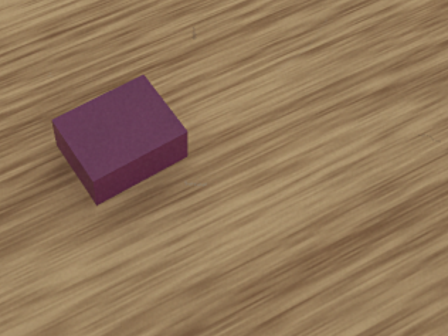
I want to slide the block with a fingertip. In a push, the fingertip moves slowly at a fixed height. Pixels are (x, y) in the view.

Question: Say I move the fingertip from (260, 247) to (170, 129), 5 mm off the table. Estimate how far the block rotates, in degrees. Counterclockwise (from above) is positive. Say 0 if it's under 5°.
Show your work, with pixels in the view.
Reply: In the view, it goes mostly up.
The center of mass is at (120, 138). Projected to the push's height, it's at (121, 142).
The push's line passes right of the center of mass.
Pushing up, right of the center of mass, turns it counterclockwise.
Answer: 33
